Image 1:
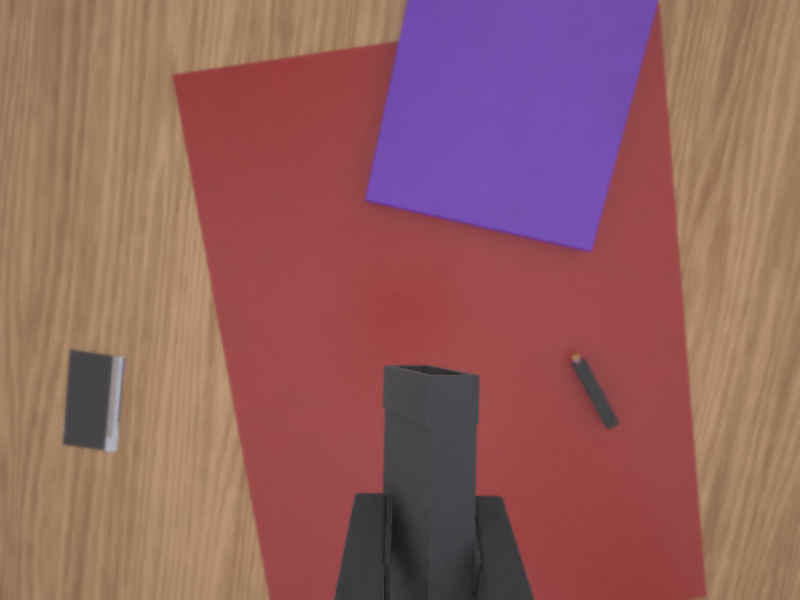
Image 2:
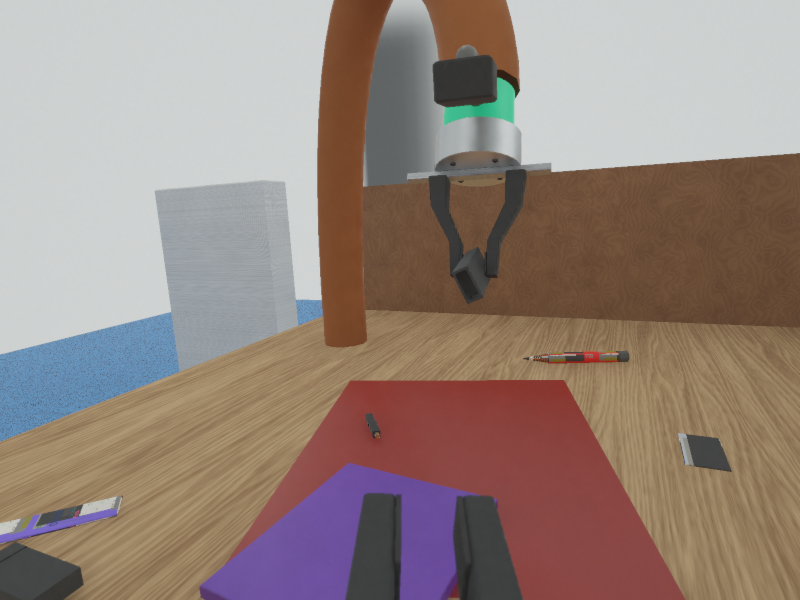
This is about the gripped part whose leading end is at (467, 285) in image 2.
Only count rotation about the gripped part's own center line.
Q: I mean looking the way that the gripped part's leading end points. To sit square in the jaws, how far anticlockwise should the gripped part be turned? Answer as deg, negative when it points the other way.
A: 24

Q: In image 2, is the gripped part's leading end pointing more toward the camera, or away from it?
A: toward

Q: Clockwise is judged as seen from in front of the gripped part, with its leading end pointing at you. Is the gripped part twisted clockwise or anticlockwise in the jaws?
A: anticlockwise
